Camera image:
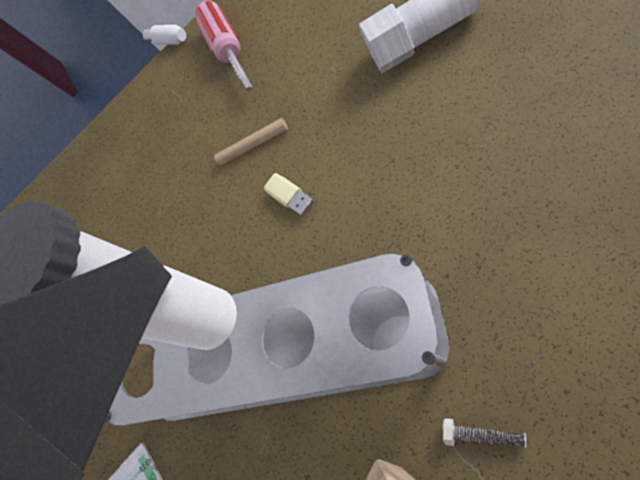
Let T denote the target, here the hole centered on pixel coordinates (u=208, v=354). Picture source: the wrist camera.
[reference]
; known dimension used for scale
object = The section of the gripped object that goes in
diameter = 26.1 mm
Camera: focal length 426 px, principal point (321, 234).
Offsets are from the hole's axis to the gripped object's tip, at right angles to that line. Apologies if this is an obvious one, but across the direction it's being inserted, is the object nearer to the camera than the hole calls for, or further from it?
nearer
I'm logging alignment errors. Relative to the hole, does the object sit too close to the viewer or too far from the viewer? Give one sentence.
It sits too close to the viewer.
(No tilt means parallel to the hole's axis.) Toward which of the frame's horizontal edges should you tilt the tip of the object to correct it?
Toward the top edge
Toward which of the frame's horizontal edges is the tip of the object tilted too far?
Toward the bottom edge
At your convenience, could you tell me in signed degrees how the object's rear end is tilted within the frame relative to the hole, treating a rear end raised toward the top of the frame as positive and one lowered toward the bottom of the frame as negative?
+2.1°
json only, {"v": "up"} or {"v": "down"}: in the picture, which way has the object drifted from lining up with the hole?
{"v": "up"}
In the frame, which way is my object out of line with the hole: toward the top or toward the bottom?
top
